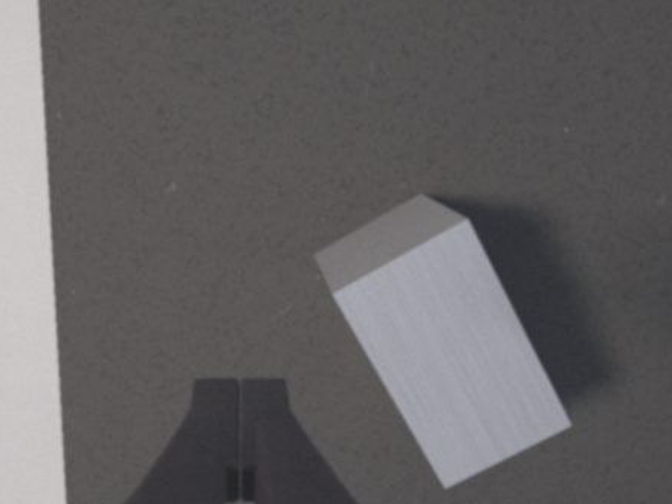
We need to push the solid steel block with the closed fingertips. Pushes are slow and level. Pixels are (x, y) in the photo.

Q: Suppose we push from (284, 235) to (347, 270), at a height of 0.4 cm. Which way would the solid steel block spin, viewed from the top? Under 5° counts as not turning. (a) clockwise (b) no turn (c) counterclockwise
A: b
